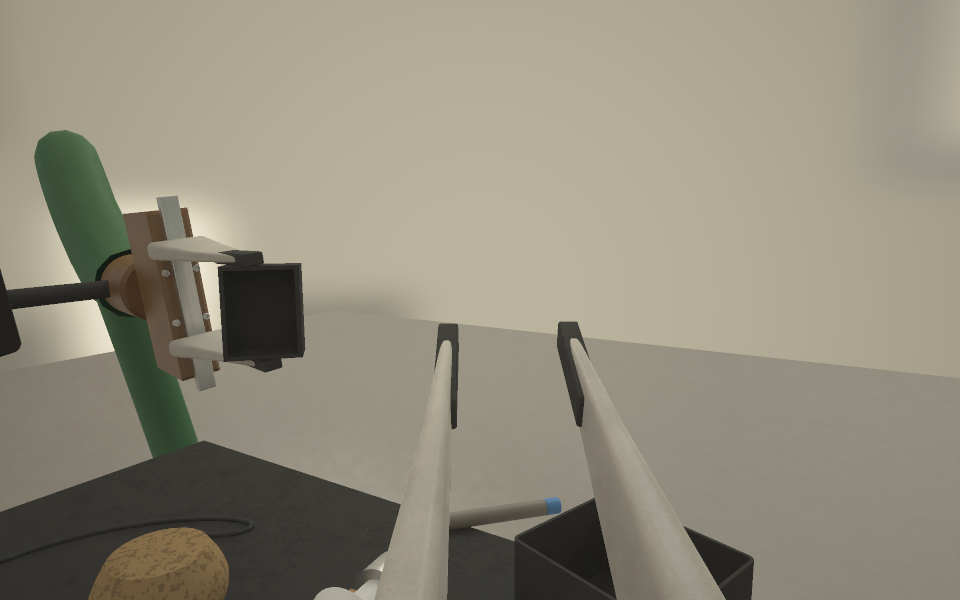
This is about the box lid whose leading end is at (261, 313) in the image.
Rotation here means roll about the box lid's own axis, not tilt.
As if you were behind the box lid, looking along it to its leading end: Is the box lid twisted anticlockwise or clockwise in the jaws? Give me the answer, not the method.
Anticlockwise
